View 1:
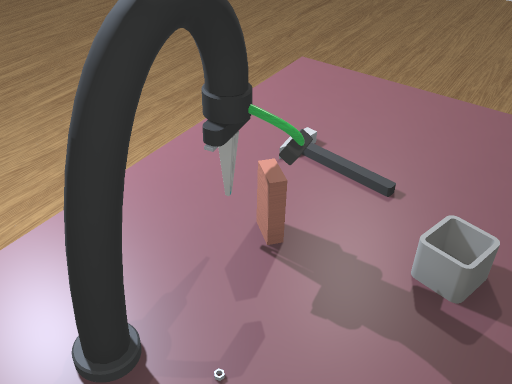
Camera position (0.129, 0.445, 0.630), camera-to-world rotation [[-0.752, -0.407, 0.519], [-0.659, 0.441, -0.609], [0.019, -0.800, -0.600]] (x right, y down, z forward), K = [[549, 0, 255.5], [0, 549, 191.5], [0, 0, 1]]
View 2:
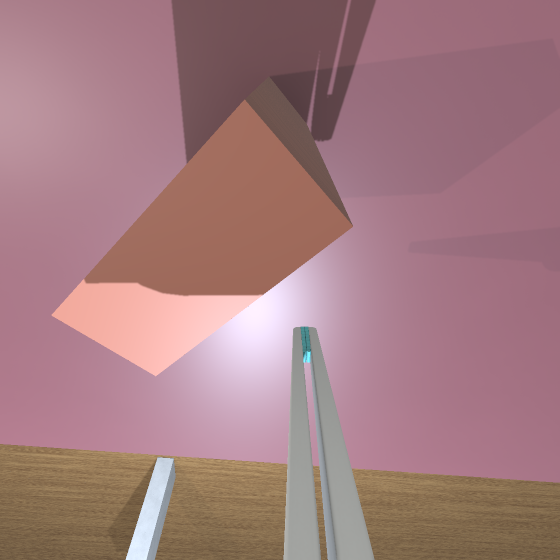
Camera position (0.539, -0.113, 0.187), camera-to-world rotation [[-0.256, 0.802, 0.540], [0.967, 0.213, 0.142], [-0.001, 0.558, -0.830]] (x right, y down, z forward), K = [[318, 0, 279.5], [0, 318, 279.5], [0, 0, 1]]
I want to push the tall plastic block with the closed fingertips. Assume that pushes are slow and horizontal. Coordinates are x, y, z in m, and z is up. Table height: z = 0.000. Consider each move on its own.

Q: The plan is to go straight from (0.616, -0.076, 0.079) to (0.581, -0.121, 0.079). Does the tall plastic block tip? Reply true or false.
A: true

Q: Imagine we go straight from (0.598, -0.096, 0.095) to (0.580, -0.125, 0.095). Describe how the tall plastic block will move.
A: It starts to tip over.
